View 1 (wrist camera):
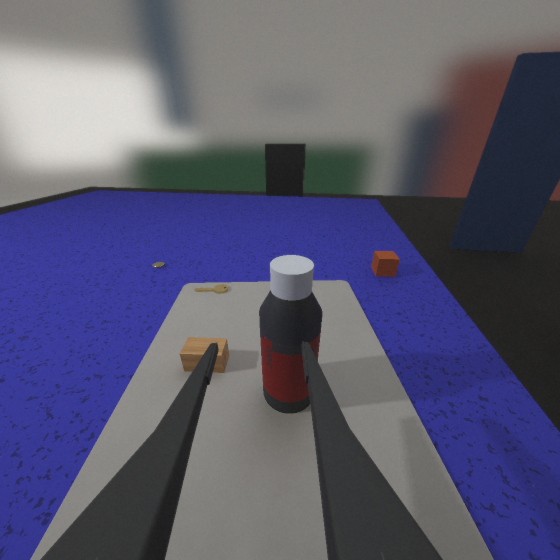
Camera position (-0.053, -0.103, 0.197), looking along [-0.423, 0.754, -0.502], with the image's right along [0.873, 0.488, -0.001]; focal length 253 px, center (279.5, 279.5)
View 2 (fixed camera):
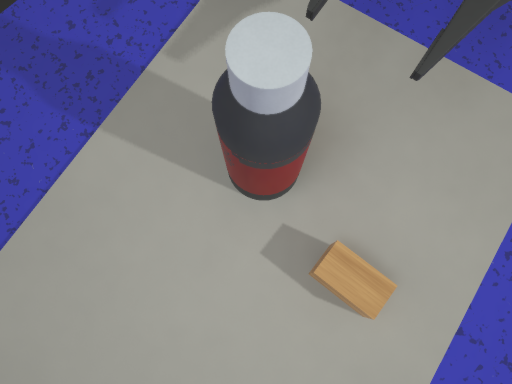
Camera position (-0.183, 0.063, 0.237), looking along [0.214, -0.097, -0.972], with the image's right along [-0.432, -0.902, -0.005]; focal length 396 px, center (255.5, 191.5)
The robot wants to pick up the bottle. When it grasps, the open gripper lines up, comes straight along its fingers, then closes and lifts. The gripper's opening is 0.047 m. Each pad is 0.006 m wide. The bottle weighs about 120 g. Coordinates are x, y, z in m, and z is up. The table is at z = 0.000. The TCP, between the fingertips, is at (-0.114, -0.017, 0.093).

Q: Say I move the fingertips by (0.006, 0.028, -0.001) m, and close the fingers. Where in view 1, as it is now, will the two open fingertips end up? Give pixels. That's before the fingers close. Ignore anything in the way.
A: (255, 322) and (328, 321)

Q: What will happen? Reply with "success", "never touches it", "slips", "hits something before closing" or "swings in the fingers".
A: slips
